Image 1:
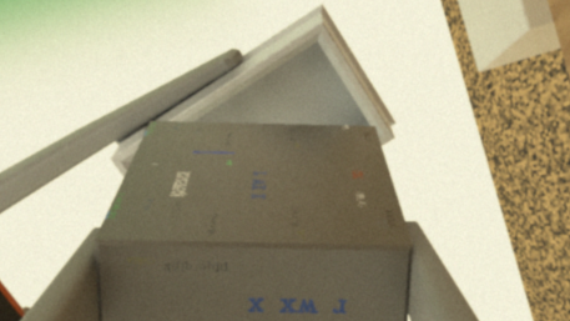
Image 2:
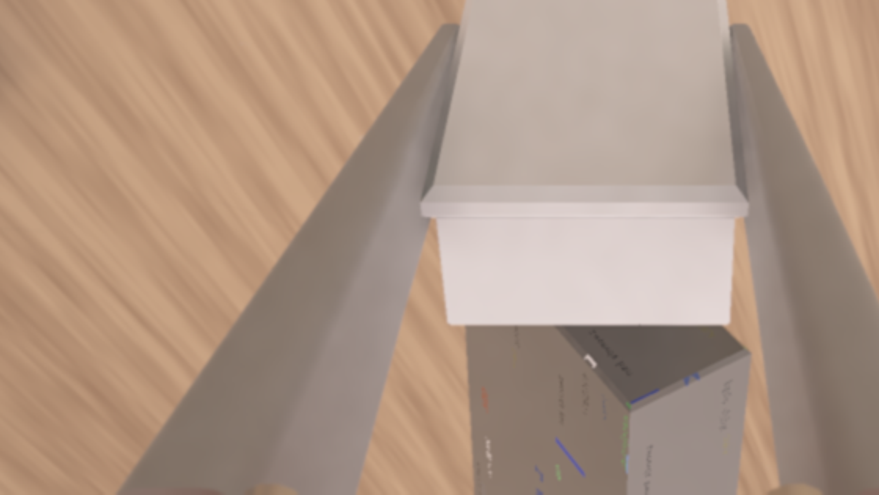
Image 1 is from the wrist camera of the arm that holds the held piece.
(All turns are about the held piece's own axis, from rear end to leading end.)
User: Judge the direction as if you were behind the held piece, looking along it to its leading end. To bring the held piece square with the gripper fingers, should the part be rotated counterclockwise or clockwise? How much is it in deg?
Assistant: Counterclockwise, 2°
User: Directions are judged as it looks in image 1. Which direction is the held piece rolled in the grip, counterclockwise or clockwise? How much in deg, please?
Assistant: Clockwise, 2°
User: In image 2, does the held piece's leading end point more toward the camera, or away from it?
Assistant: Toward
